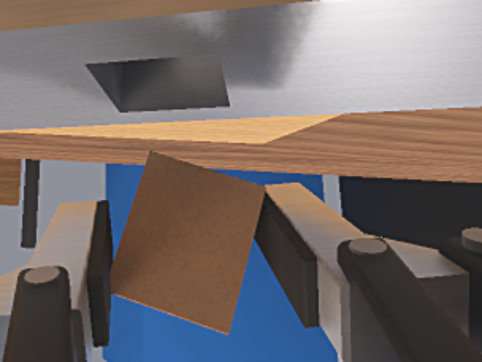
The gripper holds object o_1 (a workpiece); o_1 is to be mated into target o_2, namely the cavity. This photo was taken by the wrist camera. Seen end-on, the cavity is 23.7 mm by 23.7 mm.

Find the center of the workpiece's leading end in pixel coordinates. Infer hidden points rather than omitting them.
[202, 179]
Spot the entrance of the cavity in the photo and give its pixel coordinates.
[162, 87]
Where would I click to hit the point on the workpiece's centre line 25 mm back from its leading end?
[165, 307]
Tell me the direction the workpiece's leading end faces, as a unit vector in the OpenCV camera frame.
[0.31, -0.90, 0.30]
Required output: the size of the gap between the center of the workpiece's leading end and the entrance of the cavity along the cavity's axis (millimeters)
14.9 mm
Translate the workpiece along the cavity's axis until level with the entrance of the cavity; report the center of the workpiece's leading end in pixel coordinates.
[202, 109]
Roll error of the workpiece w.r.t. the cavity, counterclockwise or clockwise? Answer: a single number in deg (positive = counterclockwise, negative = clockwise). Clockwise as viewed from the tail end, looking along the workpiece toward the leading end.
-12
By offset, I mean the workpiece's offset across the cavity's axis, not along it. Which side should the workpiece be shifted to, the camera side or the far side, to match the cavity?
The camera side, 11.4 mm.
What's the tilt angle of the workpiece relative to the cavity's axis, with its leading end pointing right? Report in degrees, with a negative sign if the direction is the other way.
16
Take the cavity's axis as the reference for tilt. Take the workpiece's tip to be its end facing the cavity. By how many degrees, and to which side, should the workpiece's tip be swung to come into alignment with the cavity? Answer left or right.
16 degrees, left
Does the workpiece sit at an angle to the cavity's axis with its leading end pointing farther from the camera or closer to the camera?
Closer
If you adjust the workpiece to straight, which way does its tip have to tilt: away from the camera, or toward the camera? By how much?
Away from the camera, 4 degrees
